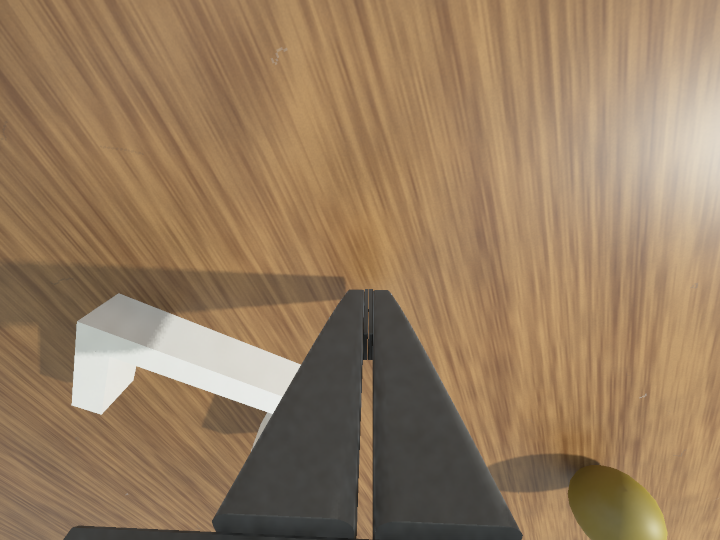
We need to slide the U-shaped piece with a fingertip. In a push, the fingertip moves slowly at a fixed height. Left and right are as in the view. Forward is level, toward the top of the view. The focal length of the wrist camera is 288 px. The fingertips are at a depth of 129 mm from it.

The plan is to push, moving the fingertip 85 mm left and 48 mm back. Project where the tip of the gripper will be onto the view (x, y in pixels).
(207, 373)

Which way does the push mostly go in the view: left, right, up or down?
left

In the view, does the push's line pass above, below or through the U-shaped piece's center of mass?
Through it

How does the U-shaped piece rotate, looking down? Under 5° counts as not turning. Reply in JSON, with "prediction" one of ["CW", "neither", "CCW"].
{"prediction": "neither"}
